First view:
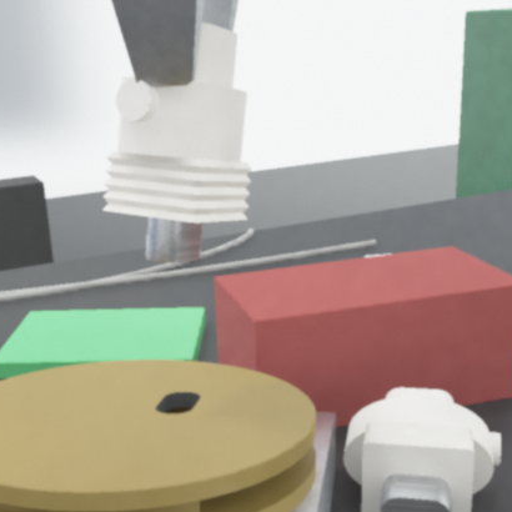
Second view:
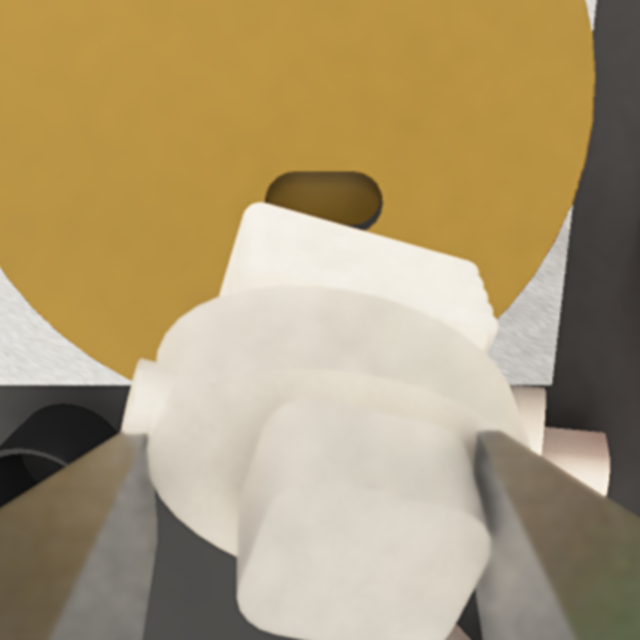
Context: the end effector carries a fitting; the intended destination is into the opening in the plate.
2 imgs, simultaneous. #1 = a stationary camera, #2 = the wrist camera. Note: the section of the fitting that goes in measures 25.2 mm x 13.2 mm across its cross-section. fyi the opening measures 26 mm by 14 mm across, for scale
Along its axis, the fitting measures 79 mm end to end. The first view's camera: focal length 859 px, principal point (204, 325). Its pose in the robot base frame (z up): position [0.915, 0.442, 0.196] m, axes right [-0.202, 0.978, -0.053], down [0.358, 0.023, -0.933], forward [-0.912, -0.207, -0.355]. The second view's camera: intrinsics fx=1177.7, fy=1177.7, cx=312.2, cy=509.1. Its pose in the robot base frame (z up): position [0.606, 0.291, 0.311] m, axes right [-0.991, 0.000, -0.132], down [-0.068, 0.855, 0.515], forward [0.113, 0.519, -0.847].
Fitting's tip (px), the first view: (173, 258)
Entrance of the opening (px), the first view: (178, 402)
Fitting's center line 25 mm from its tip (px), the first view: (178, 188)
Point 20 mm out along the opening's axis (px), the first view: (176, 350)
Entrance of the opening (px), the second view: (323, 203)
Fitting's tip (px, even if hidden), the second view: (326, 291)
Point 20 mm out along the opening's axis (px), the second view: (324, 232)
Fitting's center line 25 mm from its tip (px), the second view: (335, 361)
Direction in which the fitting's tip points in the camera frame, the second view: [-0.05, -0.61, 0.79]
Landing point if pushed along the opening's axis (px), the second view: (323, 202)
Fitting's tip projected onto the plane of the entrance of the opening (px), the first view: (178, 402)
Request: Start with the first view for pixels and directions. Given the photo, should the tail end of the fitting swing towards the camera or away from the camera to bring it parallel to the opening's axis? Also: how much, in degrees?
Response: 1 deg towards
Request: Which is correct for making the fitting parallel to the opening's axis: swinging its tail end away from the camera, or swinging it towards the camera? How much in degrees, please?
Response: 1 deg towards
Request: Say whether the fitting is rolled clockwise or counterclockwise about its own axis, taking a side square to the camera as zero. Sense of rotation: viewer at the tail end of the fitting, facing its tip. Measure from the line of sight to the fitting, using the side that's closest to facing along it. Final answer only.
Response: Clockwise
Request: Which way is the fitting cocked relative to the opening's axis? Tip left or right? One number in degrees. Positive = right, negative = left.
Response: -7
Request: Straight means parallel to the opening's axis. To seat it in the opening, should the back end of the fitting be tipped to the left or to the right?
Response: left
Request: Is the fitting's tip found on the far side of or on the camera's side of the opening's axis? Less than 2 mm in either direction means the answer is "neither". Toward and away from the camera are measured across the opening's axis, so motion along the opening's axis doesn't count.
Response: neither
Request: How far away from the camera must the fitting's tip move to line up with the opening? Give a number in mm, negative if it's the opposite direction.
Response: 0
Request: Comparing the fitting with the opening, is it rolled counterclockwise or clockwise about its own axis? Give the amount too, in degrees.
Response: 18 deg clockwise
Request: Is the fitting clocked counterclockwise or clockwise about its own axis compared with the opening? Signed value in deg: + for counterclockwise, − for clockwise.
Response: -18
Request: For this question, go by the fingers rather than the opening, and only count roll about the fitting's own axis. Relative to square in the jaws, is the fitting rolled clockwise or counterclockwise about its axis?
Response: Clockwise
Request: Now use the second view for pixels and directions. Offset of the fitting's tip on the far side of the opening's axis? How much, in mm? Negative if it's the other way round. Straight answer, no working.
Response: 0
